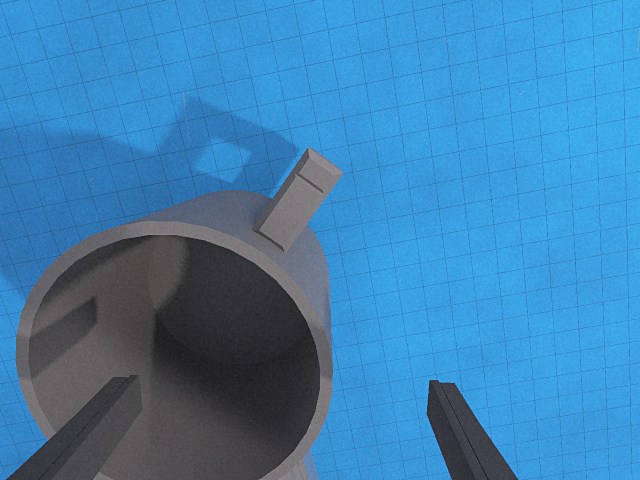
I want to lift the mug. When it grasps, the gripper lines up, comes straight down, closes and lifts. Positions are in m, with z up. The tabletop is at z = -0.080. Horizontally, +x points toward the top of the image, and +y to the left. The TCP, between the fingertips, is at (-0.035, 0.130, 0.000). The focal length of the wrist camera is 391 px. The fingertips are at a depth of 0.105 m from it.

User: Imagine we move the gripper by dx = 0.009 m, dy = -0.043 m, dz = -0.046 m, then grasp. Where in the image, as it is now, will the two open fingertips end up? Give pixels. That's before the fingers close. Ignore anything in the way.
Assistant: (306, 298) and (510, 301)

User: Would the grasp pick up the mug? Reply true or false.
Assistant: true
